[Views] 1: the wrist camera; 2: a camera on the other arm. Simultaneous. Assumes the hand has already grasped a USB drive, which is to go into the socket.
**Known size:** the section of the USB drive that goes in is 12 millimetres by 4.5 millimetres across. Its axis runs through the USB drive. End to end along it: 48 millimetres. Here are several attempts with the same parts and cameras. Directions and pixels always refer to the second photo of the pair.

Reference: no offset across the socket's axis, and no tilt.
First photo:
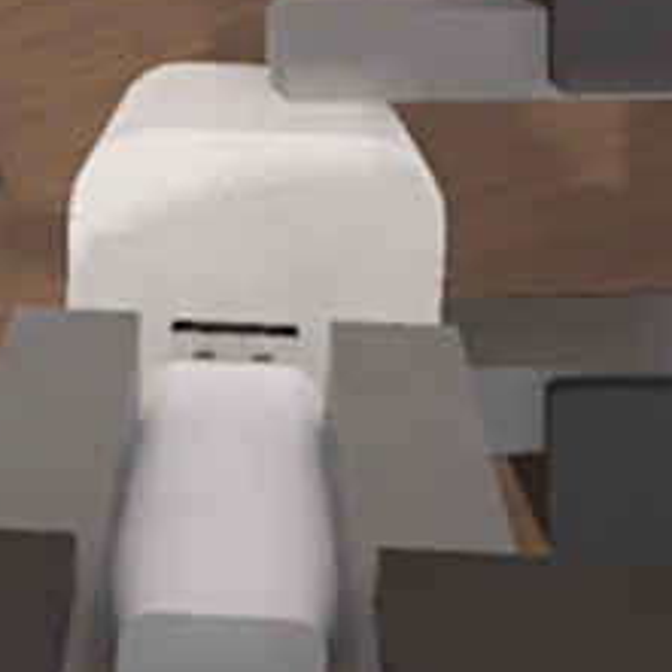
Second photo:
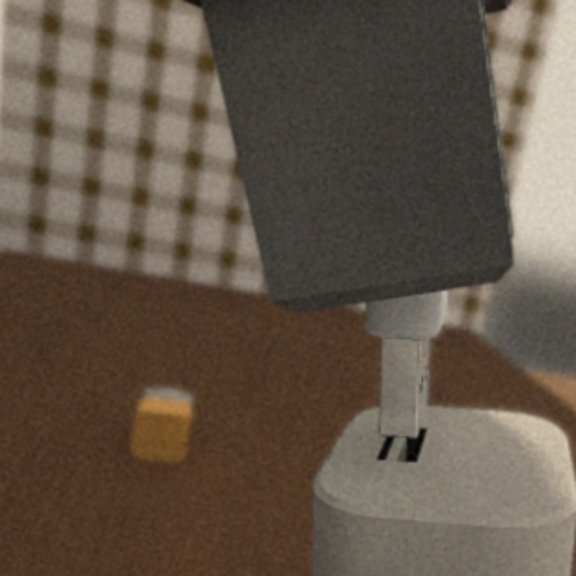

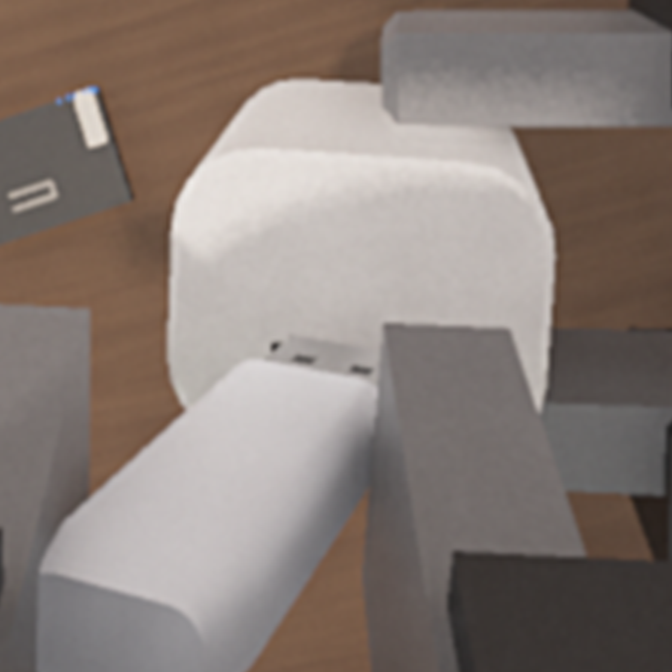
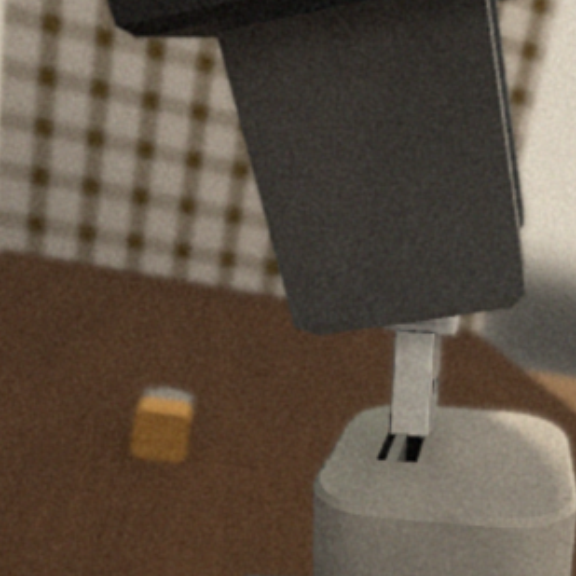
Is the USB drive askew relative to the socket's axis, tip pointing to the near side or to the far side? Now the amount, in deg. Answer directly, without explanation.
near side, 14.1°
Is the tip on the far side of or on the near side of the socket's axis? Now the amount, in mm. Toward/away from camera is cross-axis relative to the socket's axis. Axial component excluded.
near side, 1.6 mm
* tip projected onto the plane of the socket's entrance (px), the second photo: (412, 448)
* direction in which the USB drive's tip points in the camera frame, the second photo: [-0.07, 0.99, 0.09]

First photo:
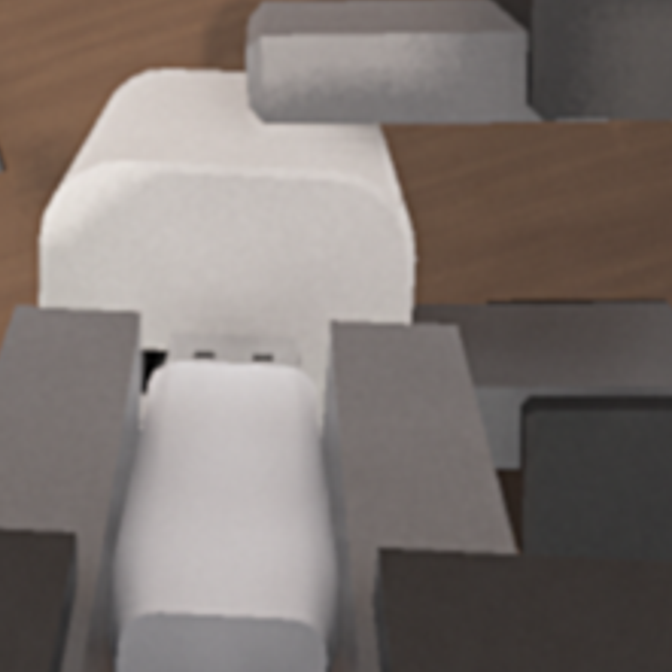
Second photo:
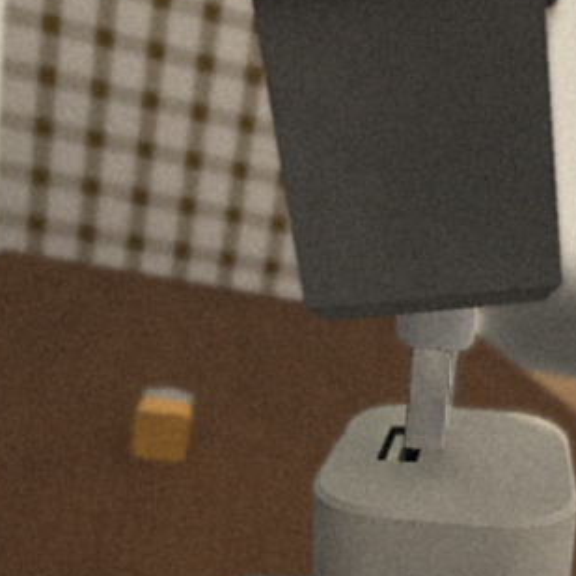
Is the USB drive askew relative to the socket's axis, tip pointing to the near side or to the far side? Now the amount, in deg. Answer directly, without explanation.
far side, 1.5°
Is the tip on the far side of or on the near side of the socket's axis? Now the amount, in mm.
near side, 3.2 mm
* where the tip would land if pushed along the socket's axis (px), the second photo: (427, 453)
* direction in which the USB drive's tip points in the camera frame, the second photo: [-0.10, 0.93, 0.35]

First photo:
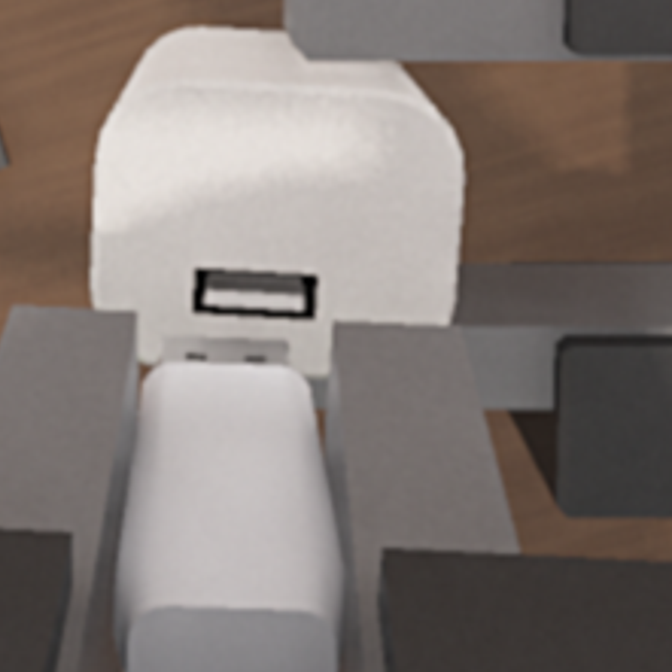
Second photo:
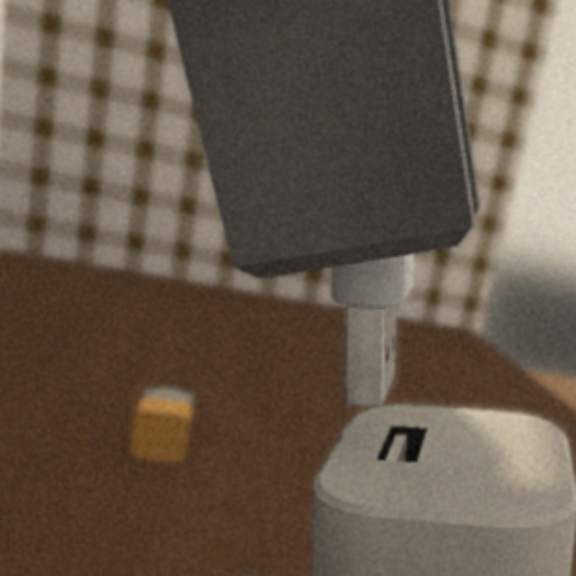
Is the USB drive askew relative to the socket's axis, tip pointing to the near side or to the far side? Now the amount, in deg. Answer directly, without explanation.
far side, 1.4°
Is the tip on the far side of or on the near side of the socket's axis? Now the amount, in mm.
far side, 3.3 mm
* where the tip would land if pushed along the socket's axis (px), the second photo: (370, 432)
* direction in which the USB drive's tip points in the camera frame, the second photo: [-0.06, 0.94, 0.35]

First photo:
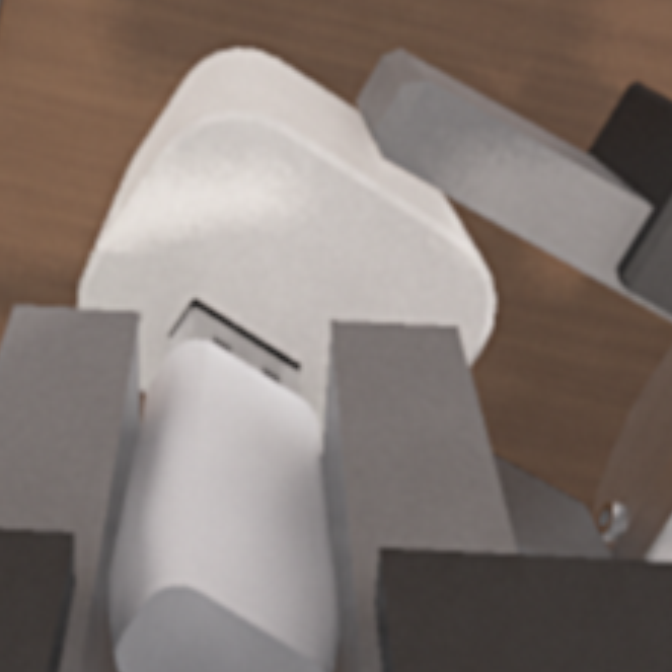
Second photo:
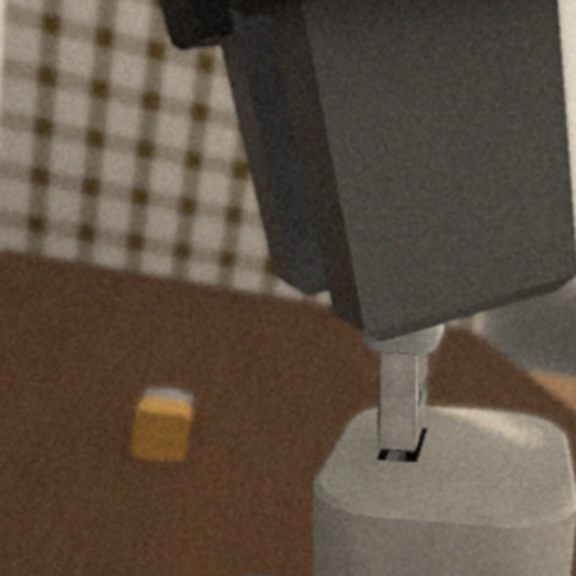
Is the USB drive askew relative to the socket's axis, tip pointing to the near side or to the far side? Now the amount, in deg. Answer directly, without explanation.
0.0°
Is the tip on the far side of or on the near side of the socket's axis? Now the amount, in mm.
0.0 mm
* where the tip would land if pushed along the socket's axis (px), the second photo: (402, 442)
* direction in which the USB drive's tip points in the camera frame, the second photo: [-0.05, 0.94, 0.33]

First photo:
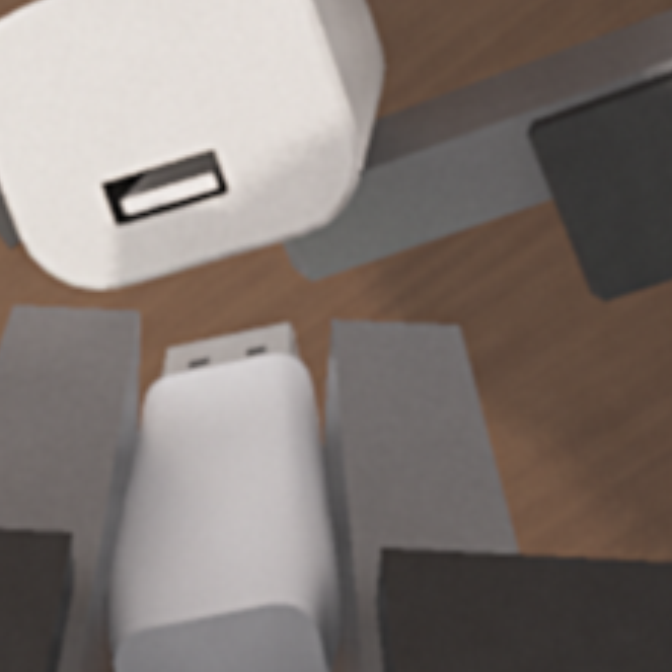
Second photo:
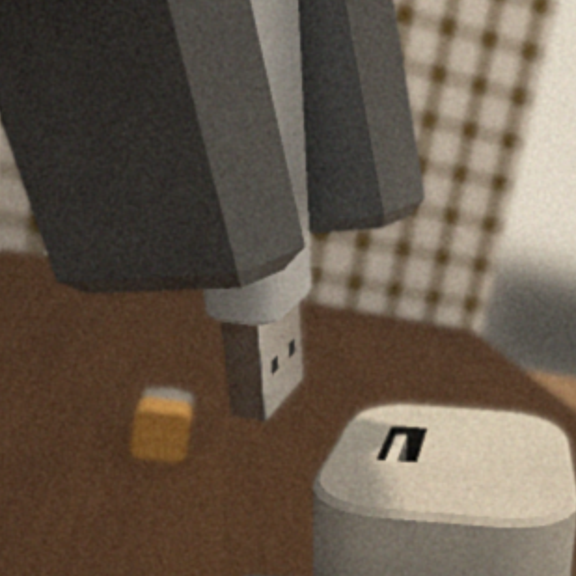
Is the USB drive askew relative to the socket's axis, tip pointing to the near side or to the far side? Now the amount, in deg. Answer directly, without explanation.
far side, 9.0°
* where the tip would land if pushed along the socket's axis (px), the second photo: (269, 440)
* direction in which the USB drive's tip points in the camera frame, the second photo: [-0.03, 0.88, 0.47]
